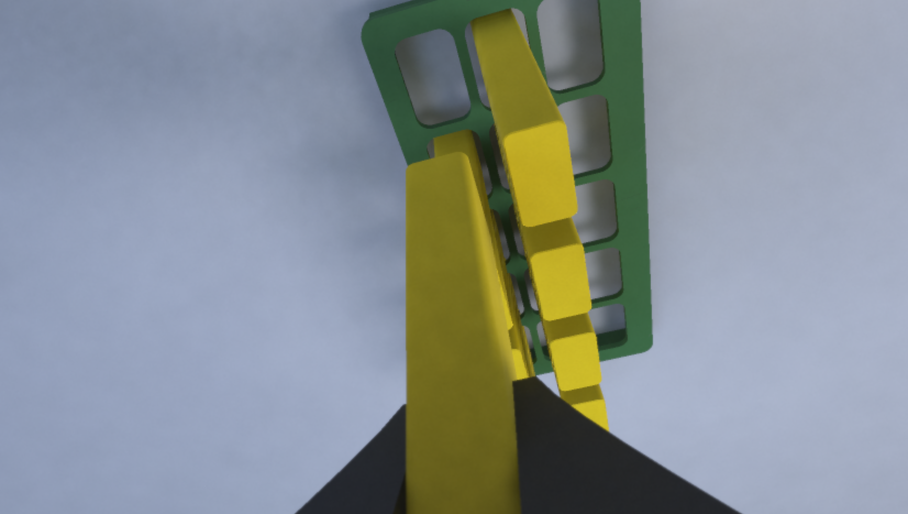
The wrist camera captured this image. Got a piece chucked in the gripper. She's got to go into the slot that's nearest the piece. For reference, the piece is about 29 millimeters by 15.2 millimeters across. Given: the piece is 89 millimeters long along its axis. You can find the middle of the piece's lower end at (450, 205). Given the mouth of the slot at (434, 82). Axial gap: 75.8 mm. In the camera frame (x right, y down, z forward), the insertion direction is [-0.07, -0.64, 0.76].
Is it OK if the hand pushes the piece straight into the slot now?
Yes. It's lined up and straight, so push it straight in.

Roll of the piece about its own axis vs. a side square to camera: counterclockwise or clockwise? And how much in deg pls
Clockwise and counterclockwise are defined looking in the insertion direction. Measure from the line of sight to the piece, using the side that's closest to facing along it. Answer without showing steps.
counterclockwise, 10°

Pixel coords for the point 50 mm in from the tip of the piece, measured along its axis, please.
(467, 369)

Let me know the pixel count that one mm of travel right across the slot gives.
2.8

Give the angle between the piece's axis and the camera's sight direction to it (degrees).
36°

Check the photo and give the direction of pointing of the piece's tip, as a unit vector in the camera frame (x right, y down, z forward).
[-0.07, -0.64, 0.76]

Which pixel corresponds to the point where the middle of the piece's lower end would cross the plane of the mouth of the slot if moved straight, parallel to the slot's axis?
(436, 80)
